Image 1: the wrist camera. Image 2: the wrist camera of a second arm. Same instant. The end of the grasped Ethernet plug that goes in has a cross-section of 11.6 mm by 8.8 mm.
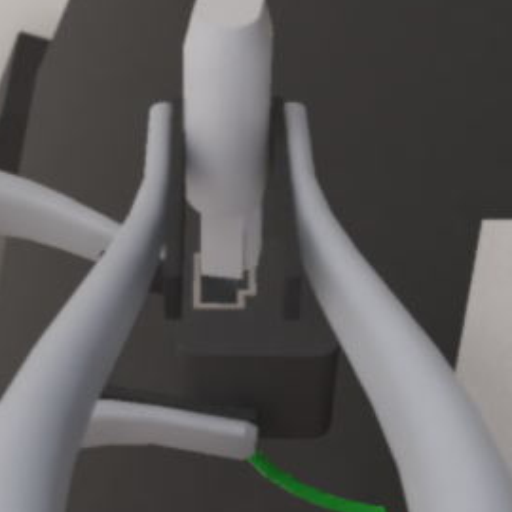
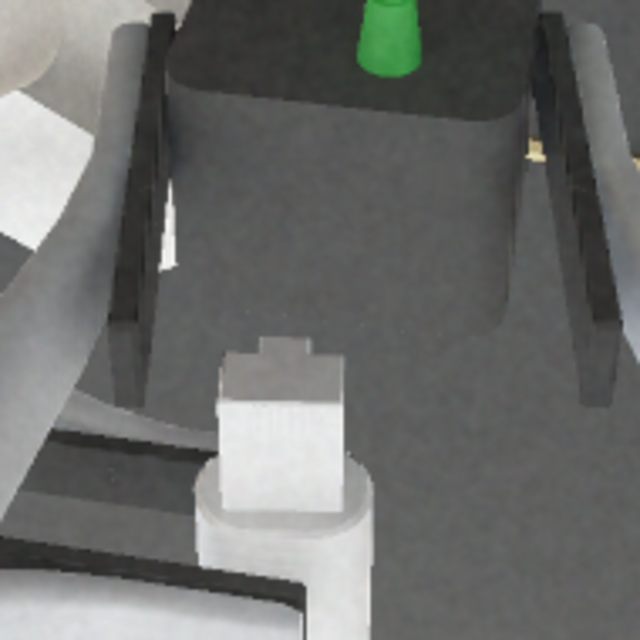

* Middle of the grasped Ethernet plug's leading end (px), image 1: [226, 252]
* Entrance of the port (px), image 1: [218, 280]
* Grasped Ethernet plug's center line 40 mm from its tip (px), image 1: [228, 48]
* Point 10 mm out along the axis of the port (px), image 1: [218, 239]
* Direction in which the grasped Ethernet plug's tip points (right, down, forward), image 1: [0.02, 0.81, 0.59]
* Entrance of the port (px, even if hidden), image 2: [383, 271]
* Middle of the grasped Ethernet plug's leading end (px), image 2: [282, 377]
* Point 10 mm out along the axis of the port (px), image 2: [380, 354]
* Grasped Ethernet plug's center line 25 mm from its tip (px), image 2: [284, 553]
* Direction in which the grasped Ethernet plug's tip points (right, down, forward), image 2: [0.00, -0.82, -0.57]
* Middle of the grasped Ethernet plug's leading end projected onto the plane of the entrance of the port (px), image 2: [280, 248]
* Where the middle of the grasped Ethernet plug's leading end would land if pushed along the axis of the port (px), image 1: [226, 318]

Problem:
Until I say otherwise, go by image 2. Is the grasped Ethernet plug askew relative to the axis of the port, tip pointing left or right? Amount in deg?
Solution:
0°

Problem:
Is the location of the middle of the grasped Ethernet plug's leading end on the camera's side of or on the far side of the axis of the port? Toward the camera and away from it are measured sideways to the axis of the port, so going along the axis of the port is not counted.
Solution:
Far side

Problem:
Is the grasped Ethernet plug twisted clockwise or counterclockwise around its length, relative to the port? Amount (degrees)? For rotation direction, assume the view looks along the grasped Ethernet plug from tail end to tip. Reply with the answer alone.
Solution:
Clockwise, 9°

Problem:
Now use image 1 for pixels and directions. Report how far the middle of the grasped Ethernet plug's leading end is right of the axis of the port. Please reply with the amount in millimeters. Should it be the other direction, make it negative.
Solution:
1.4

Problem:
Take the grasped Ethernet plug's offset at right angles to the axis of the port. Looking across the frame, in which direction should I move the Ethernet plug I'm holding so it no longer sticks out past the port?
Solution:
To the left.

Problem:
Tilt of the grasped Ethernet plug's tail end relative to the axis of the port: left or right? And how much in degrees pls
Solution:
0°

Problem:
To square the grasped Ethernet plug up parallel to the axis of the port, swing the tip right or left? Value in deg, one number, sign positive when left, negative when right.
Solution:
0
